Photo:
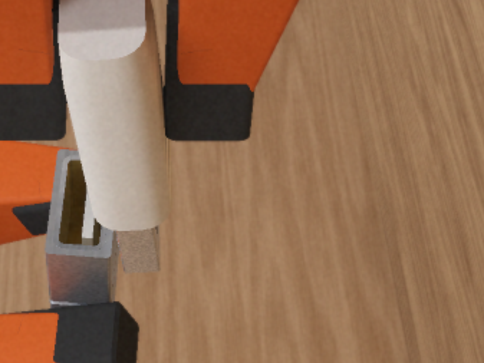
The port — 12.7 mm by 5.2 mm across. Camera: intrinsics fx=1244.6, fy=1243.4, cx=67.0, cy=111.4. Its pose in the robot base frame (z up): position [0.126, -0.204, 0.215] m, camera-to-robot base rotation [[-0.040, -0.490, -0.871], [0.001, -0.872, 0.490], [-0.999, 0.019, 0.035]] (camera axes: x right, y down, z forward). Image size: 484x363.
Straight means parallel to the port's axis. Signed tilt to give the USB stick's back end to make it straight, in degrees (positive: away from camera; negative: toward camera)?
-2°
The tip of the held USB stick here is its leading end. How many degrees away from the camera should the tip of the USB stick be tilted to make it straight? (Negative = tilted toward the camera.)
2°
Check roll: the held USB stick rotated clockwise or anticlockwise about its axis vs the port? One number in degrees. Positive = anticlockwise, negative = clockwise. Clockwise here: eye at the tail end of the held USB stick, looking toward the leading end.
5
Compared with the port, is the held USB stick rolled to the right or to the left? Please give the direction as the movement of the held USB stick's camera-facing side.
right
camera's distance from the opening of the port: 16.1 cm
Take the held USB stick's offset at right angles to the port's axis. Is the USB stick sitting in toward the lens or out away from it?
in
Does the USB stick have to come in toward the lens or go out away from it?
out
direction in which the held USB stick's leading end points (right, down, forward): [0.14, 0.60, 0.79]
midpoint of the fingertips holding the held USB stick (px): (115, 119)
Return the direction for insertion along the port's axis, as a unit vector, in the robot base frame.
[-0.99, -0.11, 0.01]
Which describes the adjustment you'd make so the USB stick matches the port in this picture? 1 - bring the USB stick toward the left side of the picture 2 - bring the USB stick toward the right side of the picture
1
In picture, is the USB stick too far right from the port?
Yes
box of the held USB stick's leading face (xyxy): [123, 190, 160, 274]
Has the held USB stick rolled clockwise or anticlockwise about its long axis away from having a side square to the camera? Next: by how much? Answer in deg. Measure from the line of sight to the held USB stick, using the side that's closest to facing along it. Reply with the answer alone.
8 degrees clockwise
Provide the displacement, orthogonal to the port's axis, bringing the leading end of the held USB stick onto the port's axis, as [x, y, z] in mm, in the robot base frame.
[-0.5, 5.3, 7.3]
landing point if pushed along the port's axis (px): (141, 237)
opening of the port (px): (83, 201)
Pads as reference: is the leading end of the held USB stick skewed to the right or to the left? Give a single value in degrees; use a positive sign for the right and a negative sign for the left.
6
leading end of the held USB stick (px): (141, 231)
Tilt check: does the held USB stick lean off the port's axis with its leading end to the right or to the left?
right
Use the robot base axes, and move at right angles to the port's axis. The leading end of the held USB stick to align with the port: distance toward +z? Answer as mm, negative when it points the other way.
7
